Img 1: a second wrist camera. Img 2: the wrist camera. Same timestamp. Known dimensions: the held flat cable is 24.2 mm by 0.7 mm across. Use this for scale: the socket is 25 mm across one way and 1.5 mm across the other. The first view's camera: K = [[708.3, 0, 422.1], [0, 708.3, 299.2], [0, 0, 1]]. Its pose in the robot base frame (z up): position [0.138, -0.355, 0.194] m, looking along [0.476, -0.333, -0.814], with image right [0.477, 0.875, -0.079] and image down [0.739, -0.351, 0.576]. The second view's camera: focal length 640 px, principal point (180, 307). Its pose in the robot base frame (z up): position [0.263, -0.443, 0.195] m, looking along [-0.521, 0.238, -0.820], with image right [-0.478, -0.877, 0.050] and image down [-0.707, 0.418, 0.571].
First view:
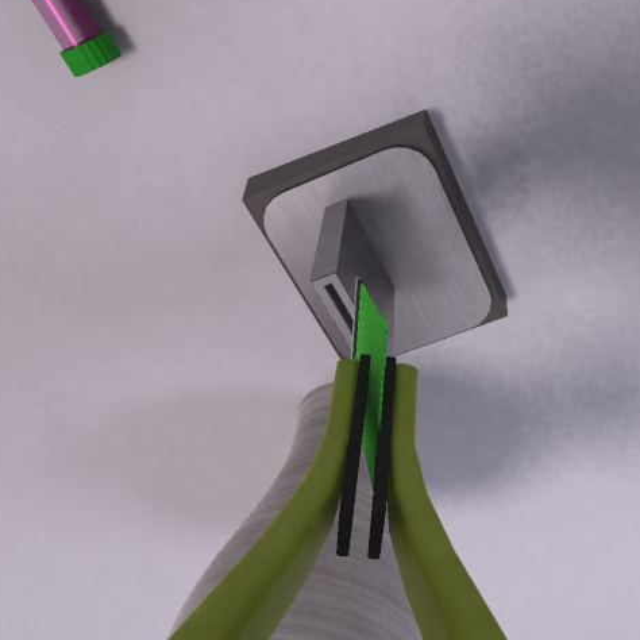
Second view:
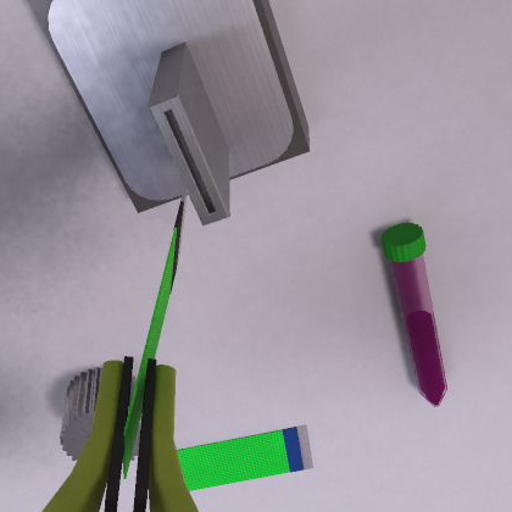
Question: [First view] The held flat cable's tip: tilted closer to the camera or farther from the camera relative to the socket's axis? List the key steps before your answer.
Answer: Tip at (353, 334)
50 mm back along its center line: (380, 408)
If it were straight, that would be at (334, 528)
The difference has a component of 99.3 px closer to the camera
At about 4.89 px/mm, that's 99.3 / 4.89 = 20.3 mm
Its rear end leans asin(20.3 / 50) = 24° that way, so its tip points farther from the camera
Final answer: farther

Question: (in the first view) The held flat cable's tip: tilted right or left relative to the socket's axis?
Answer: left

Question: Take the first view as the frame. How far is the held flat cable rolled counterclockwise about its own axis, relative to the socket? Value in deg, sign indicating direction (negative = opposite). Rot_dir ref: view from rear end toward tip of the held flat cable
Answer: -30

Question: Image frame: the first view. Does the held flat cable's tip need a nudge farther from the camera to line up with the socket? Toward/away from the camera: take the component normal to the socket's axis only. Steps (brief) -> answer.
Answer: The first view: tip at (353, 334), socket at (353, 328)
The second view: tip at (182, 222), socket at (190, 165)
Let g be the gap along the axis, d the offset away from the first view's camera, and s the offset to the right in the first view
s ≈ 0.3 mm
In the first view it looks 1.3 mm out along the axis: 0.58 g + 0.82 d = 1.3
In the second view it looks 11.7 mm out along the axis: 0.42 g - 0.91 d - 0.05 s = 11.7
Solving: g = 12.4 mm, d = -7.2 mm
Final answer: yes
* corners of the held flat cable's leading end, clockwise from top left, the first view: (355, 278), (359, 278), (351, 388), (348, 388)
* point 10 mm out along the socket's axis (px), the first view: (350, 354)
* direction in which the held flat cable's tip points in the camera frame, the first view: [-0.17, -0.16, 0.97]
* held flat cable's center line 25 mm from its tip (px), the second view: (156, 329)
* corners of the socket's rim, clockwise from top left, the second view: (163, 113), (170, 110), (215, 212), (209, 214)
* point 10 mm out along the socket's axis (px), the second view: (188, 186)
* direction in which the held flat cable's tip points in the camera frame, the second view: [0.19, -0.86, 0.48]
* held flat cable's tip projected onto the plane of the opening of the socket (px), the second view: (184, 194)
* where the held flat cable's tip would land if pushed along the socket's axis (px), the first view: (357, 302)

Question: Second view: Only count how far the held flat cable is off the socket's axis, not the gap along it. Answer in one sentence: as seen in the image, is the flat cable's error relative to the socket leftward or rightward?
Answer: Its error is leftward.

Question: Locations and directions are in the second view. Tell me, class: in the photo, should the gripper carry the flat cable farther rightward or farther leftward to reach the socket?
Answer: It should carry it farther rightward.
